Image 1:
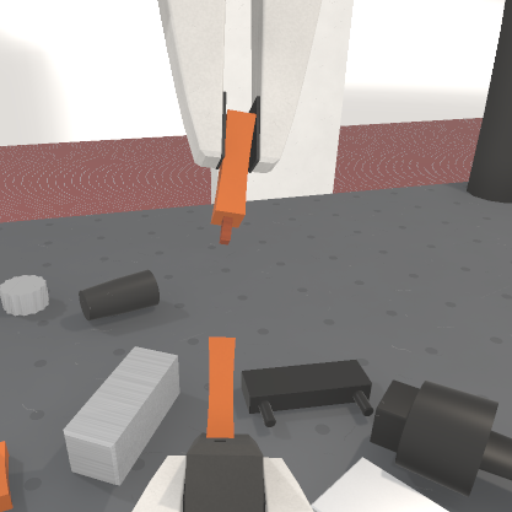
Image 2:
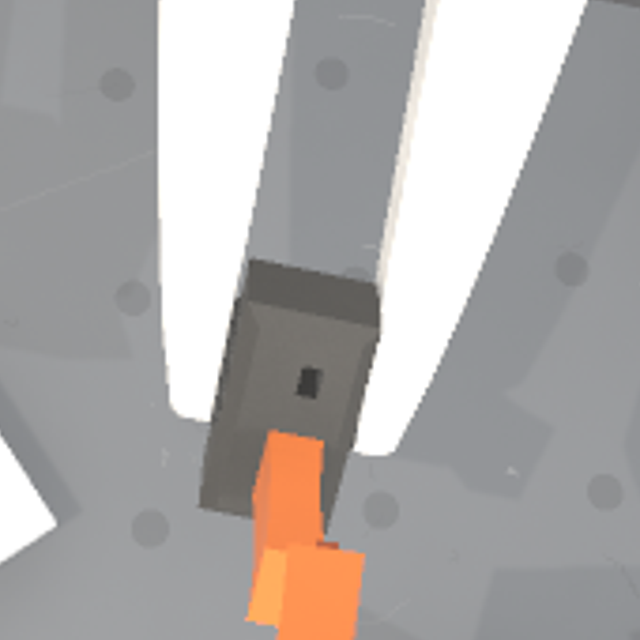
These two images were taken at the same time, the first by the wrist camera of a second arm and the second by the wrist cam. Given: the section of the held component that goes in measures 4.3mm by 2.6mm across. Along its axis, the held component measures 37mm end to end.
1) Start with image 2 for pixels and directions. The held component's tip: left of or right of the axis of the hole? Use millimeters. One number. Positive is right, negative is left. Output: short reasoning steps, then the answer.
Leading end at (326, 556), hole at (309, 382)
Gap along the axis ≈ 54.8 mm
Pushed straight in, it lands at (320, 331)
Its miss has a component of 11.2 px right
Scale that way ≈ 6.92 px/mm
Offset = 11.2 / 6.92 = 1.6 mm
So: 1.6
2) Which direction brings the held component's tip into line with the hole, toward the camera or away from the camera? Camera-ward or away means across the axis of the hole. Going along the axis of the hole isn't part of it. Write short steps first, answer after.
Image 2: leading end at (326, 556), hole at (309, 382)
Image 1: leading end at (224, 242), hole at (219, 441)
Let g be the gap along the axis, d the offset away from image 2's camera, and s the offset to the right in image 2
s ≈ 1.6 mm
In image 2 it looks 19.4 mm out along the axis: 0.49 g + 0.87 d - 0.01 s = 19.4
In image 1 it looks 53.7 mm out along the axis: 0.99 g + 0.1 d - 0.02 s = 53.7
Solving: g = 55.2 mm, d = -8.7 mm
So: Away
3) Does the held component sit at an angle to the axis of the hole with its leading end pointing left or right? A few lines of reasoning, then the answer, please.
Leading end at (326, 556)
10 mm back along its center line: (318, 612)
If it were straight, that would be at (328, 612)
The difference has a component of 9.1 px left
At about 9.41 px/mm, that's 9.1 / 9.41 = 1.0 mm
Its tail end leans asin(1.0 / 10) = 6° that way, so its leading end points right
So: Right
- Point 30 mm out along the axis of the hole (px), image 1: (221, 333)
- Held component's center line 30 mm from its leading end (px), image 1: (236, 143)
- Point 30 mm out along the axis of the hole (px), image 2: (311, 497)
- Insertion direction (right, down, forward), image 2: [0.06, -0.37, 0.93]
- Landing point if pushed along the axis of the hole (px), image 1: (221, 444)
